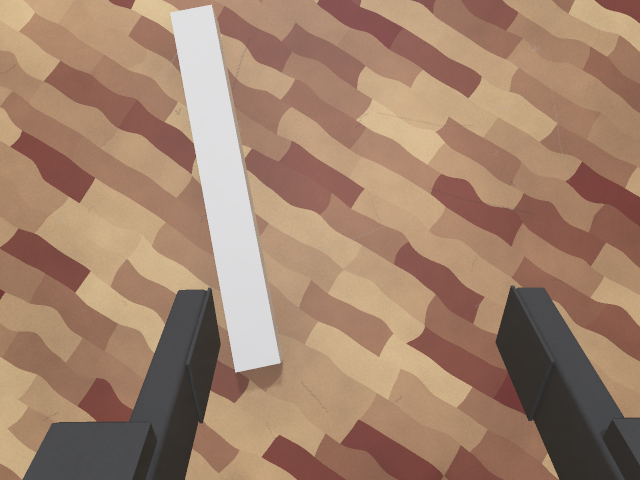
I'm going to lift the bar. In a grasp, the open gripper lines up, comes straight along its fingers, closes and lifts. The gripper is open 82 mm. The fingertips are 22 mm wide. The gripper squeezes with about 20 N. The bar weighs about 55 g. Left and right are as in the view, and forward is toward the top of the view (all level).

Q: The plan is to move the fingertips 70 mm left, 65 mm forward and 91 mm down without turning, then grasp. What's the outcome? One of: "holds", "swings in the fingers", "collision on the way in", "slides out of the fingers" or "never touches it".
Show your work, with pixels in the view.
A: Open fingertips: (116, 174) and (283, 173)
Their height above the table: 12 mm
Way in: clear.
The fingers overlap it by 15 mm from their tips.
Width at the pads: 23 mm
Once gripped, the pads press on it head-on.
Weight: about 55 g
Center of mass: (226, 184)
The pads can hold that.
Answer: holds
